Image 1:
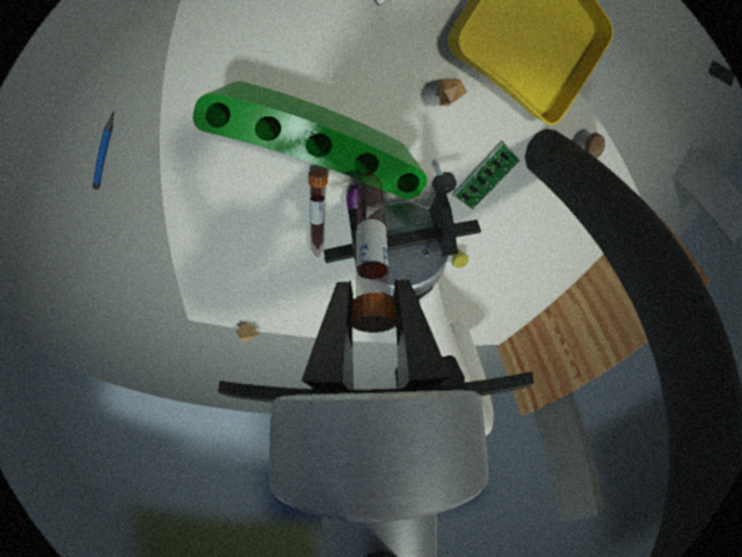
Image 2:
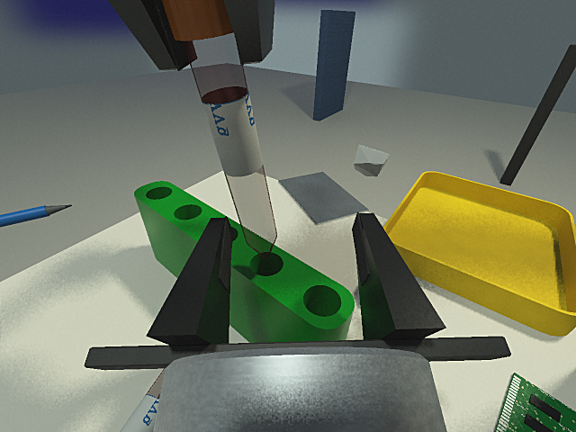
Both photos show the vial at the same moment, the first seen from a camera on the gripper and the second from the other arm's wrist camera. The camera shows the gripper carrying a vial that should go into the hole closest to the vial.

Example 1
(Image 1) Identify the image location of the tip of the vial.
(369, 173)

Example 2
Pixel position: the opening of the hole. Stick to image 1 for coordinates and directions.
(366, 164)

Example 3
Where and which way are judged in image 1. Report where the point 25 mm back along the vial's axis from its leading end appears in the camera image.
(370, 195)

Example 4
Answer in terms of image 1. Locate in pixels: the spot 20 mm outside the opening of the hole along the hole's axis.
(370, 176)

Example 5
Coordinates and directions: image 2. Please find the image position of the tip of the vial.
(266, 255)

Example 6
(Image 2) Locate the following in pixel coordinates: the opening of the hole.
(266, 263)

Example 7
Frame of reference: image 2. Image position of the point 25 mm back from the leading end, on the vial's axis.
(257, 221)

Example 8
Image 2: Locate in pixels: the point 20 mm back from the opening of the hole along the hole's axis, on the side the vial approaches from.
(265, 236)

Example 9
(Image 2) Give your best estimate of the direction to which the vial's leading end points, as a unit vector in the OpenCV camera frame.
[0.11, 0.75, 0.66]

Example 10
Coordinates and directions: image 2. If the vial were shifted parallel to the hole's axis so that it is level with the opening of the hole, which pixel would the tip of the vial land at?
(266, 267)

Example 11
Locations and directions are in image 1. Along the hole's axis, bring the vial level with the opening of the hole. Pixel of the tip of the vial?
(367, 168)

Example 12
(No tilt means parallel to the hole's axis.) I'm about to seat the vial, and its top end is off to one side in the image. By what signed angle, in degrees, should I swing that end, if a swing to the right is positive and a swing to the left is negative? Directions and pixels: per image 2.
9°

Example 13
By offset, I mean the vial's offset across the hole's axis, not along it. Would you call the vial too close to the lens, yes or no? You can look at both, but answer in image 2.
Yes

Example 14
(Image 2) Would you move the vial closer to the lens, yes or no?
No

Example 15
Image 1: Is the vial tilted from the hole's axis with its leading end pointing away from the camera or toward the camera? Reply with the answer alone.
toward

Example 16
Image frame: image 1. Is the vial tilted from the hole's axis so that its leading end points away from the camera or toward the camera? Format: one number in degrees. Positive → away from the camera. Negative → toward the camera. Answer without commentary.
-6

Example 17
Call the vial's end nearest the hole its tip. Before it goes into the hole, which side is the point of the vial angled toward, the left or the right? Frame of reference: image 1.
It's angled toward the right.
